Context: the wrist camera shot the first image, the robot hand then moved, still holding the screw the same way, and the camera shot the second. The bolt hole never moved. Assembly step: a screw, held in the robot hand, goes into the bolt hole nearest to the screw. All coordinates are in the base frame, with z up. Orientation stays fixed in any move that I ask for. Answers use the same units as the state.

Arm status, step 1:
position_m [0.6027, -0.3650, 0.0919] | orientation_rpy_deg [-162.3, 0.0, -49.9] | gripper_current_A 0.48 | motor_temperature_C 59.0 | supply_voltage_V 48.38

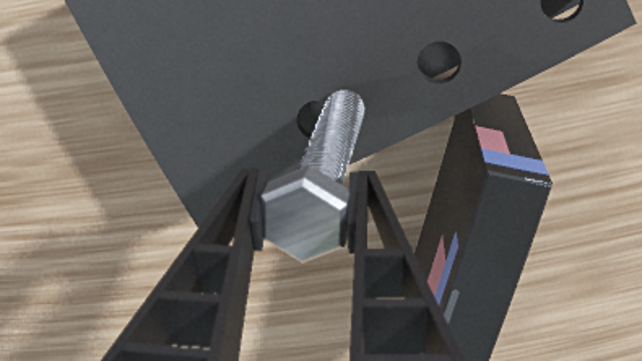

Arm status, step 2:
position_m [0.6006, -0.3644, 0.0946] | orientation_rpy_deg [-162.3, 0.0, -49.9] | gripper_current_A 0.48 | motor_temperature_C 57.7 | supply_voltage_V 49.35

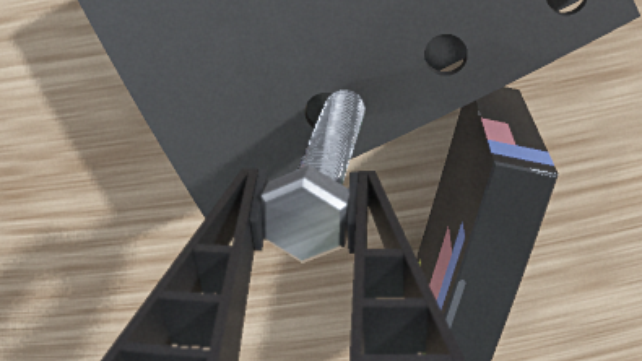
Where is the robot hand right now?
[0.6006, -0.3644, 0.0946]

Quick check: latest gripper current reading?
0.48 A
